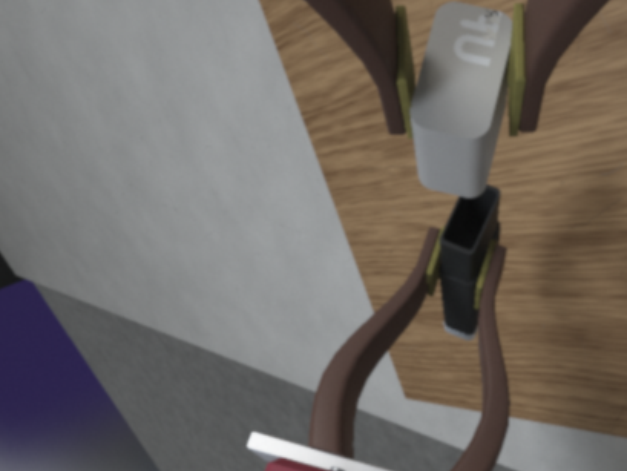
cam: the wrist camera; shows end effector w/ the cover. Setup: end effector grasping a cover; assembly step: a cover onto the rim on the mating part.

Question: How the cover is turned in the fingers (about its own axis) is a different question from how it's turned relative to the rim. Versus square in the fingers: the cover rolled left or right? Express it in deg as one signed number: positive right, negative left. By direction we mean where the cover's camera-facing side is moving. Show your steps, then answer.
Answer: Across its leading end, its midline runs from [429, 131] to [496, 146]
Square in the fingers, that would run from [428, 139] to [496, 138]
So it's rolled about 14° left
Answer: -14

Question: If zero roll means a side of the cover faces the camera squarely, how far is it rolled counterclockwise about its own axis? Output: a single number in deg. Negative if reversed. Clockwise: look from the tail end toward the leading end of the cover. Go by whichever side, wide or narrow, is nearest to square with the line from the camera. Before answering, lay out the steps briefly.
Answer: Across its leading end, its midline runs from [429, 131] to [496, 146]
Square to the camera, that would run from [428, 138] to [497, 139]
So it's rolled about 13° clockwise
Answer: -13

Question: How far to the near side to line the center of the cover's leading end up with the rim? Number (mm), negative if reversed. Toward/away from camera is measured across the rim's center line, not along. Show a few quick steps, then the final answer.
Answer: Leading end at [462, 138], rim at [470, 215]
Gap along the axis ≈ 43.6 mm
Pushed straight on, it lands at [463, 229]
Its miss has a component of 13.9 px to the near side
Scale that way ≈ 2.65 px/mm
Offset = 13.9 / 2.65 = 5.2 mm
Answer: -5.2

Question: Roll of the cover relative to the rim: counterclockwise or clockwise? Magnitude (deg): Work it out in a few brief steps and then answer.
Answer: Across its leading end, its midline runs from [429, 131] to [496, 146]
Matched to the rim, that would run from [431, 126] to [494, 151]
So it's rolled about 10° counterclockwise
Answer: 10° counterclockwise

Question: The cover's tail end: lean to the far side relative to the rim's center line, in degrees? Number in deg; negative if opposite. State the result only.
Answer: -2

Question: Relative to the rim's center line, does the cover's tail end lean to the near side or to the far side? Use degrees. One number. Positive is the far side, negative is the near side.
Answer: -2
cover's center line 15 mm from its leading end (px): [462, 95]
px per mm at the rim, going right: 2.9
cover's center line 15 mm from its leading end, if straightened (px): [462, 94]
